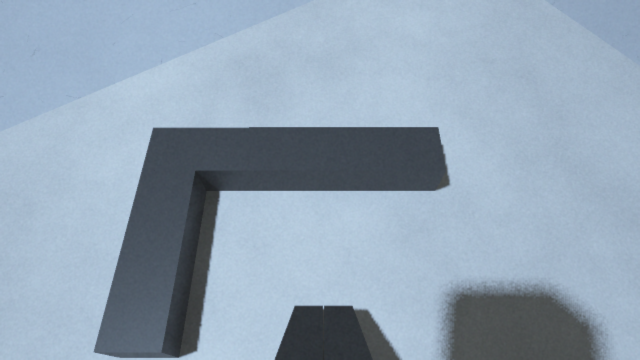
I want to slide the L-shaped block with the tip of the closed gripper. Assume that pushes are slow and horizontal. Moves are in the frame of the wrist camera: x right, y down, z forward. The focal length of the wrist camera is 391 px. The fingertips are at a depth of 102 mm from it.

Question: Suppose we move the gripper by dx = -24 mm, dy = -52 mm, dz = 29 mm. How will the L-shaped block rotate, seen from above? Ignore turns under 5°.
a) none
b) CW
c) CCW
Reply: c
